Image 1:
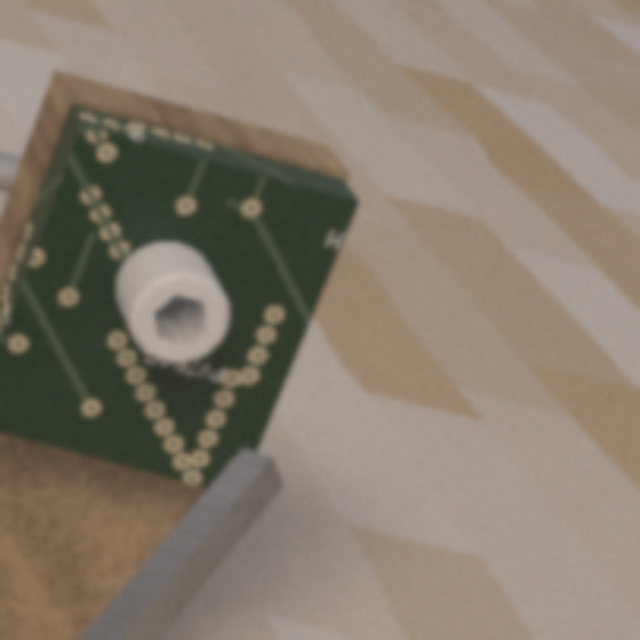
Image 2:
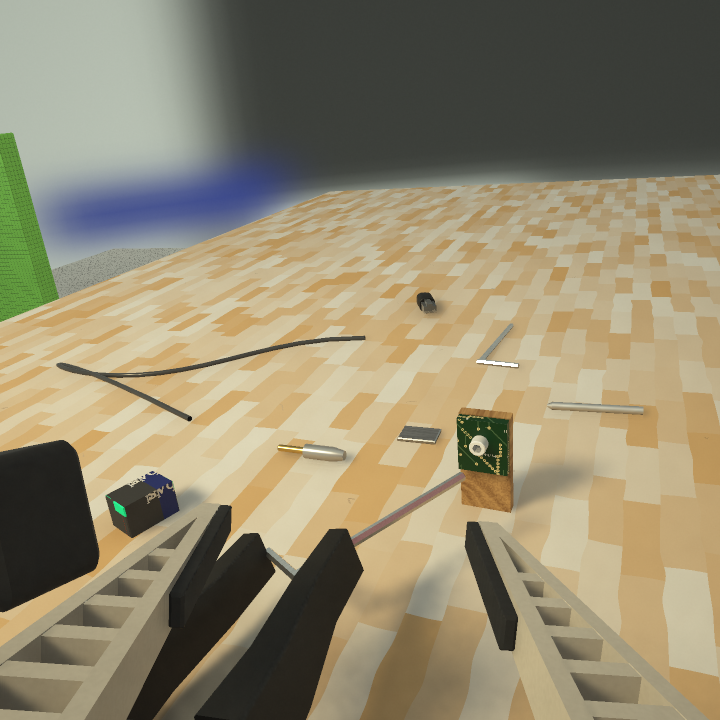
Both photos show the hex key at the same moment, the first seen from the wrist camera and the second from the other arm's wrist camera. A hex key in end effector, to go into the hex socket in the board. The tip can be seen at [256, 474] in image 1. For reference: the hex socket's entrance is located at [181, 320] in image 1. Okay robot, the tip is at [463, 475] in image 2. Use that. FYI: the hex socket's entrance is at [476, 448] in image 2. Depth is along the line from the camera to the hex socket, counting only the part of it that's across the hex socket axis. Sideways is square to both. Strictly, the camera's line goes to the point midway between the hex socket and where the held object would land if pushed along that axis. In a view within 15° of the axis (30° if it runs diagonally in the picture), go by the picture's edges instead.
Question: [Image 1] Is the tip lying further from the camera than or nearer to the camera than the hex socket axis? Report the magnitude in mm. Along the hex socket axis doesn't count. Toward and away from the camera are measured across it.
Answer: 0 mm
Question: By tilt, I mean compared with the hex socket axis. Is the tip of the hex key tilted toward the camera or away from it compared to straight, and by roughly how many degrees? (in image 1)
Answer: Away from the camera, 19°
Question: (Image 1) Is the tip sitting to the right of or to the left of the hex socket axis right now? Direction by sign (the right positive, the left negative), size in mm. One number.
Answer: 0
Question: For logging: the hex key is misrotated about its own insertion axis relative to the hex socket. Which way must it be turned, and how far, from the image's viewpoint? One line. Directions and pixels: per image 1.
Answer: clockwise 16 degrees
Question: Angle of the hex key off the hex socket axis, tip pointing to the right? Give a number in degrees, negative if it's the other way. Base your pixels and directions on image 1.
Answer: +28
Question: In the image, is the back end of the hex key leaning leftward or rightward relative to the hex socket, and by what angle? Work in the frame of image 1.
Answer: Leftward, 28°
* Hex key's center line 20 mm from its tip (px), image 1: [147, 605]
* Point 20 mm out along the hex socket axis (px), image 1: [247, 453]
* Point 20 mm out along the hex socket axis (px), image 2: [464, 472]
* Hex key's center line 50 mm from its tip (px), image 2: [366, 533]
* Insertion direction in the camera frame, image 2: [0.42, -0.38, 0.83]
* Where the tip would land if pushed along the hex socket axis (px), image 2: [476, 449]
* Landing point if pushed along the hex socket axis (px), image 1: [179, 320]
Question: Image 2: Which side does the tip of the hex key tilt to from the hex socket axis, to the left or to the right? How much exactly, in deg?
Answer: Right, 26°
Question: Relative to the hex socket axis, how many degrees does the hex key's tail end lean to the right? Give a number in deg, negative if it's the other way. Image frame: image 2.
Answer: -26
